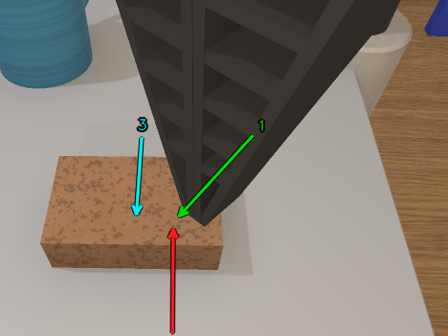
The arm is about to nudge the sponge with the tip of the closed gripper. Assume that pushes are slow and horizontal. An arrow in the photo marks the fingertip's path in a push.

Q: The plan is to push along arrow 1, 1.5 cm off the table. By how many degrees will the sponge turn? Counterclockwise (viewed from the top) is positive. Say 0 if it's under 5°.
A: -19
